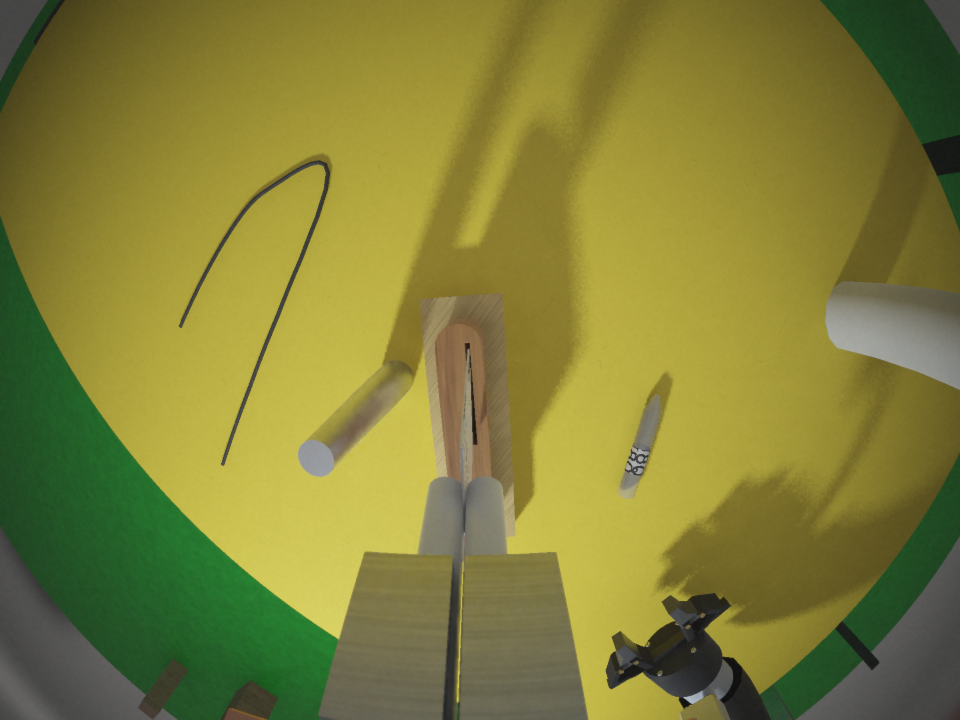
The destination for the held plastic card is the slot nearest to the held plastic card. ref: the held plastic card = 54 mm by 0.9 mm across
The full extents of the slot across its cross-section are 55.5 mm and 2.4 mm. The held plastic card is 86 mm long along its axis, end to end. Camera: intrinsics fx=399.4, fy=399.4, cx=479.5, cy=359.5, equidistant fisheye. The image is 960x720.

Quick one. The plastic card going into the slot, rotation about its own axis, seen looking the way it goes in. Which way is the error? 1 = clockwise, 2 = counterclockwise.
1

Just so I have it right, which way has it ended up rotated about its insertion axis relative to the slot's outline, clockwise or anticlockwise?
Clockwise

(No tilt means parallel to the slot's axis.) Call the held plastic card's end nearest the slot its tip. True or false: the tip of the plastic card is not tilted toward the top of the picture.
False

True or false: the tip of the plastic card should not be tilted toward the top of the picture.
True
